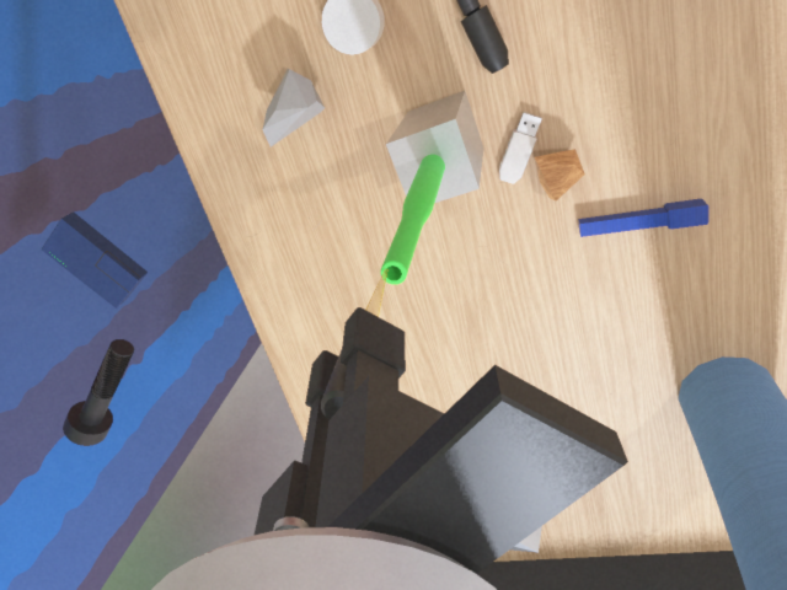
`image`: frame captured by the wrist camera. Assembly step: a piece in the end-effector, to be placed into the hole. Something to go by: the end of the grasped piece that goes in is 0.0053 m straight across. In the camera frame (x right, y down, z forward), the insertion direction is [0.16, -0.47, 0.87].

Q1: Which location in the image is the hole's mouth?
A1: (393, 273)
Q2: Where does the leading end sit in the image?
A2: (386, 269)
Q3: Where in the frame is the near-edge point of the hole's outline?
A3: (396, 266)
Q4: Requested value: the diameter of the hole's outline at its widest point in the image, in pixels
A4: 17 px
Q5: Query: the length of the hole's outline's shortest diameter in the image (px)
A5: 15 px
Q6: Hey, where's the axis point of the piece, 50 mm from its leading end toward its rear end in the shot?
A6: (362, 340)
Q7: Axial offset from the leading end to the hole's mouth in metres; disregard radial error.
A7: 0.0016 m
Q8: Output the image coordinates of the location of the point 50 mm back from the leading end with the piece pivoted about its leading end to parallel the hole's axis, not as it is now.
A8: (354, 351)
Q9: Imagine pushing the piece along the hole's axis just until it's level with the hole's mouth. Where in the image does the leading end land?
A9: (387, 267)
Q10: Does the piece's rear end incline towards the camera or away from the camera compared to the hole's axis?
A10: towards
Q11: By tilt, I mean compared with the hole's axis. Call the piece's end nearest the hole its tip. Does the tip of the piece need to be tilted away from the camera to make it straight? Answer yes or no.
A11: no
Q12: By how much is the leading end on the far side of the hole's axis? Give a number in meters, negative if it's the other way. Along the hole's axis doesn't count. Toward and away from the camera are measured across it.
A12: -0.0011
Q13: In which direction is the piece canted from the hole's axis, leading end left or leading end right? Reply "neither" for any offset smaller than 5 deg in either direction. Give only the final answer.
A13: neither
